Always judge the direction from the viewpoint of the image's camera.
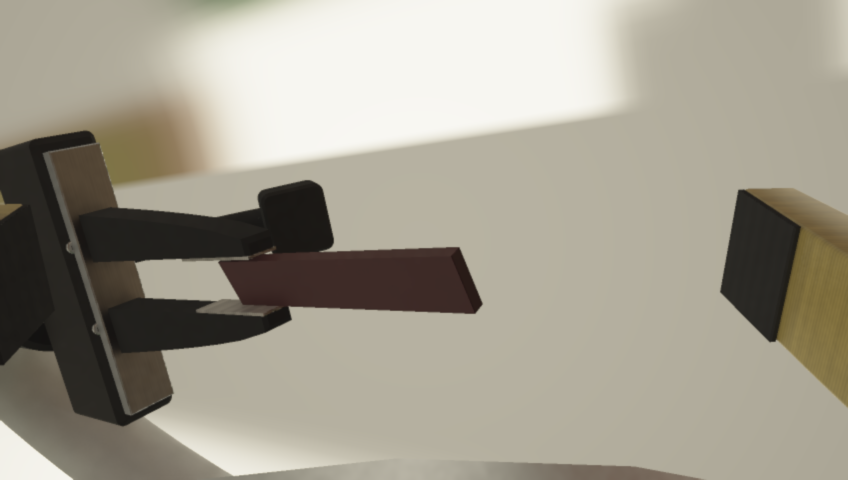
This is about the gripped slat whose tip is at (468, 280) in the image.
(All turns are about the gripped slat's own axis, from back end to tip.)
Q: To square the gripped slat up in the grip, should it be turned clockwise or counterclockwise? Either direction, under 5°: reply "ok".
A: Clockwise
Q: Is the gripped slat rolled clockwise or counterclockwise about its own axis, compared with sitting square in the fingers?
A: Counterclockwise
